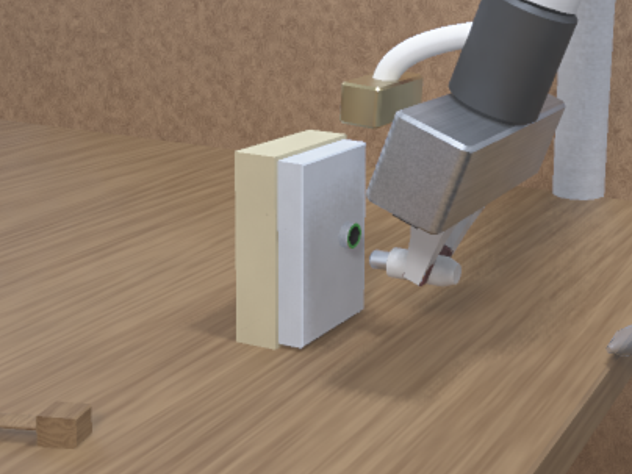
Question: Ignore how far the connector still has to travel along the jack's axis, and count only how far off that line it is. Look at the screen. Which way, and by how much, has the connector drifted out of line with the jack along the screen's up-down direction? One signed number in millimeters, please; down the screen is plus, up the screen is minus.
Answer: +11.4 mm

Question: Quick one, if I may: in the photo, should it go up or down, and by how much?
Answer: Up, 11.4 mm

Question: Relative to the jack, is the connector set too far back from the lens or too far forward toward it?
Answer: Too far back from the lens, 3.9 mm.

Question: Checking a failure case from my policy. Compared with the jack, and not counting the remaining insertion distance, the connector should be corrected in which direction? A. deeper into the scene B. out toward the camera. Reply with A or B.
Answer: B
